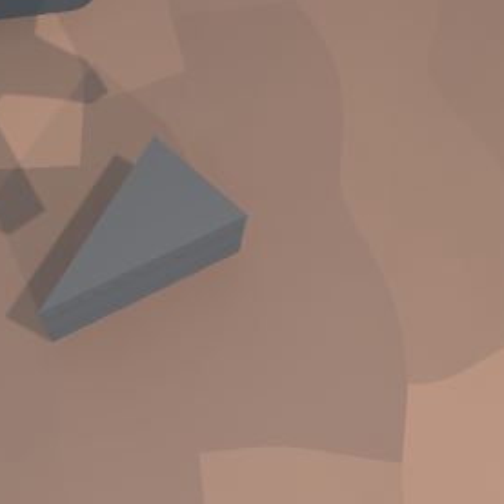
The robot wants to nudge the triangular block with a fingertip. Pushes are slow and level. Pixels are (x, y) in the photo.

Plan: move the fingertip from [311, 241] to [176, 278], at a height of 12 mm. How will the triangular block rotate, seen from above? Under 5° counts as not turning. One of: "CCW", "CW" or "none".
none
